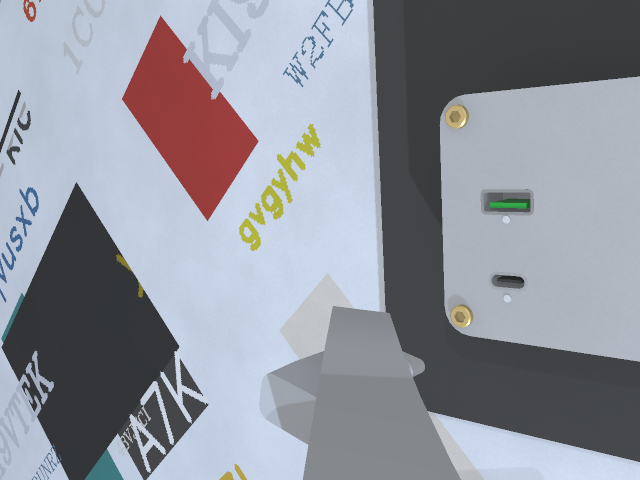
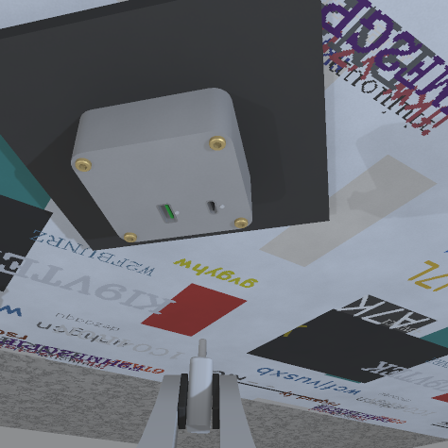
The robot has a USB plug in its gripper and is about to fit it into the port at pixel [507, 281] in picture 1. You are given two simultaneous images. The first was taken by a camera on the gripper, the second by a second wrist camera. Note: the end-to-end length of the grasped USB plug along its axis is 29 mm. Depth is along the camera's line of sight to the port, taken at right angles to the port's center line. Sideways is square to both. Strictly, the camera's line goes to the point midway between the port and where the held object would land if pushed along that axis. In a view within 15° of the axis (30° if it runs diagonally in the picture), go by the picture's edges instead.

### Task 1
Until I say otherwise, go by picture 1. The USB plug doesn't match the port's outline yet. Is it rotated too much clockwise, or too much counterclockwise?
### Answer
It's rotated too much clockwise.
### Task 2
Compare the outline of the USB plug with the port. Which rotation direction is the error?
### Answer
Clockwise
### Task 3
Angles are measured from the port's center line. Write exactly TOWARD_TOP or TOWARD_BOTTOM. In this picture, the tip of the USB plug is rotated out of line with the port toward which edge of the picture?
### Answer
TOWARD_BOTTOM
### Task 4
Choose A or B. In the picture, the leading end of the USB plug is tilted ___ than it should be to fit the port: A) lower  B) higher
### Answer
A
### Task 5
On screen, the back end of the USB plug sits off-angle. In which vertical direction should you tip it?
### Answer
Down
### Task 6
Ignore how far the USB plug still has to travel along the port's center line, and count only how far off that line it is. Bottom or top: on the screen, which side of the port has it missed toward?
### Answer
bottom
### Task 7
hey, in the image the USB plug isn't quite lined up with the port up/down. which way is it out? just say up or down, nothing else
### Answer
down
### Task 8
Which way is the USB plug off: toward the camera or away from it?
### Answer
Toward the camera, 9.9 mm.
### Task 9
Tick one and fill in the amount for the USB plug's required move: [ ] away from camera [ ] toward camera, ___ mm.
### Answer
Away from camera, 9.9 mm
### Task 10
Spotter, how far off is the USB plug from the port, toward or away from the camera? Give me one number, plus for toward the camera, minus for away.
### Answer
+9.9 mm
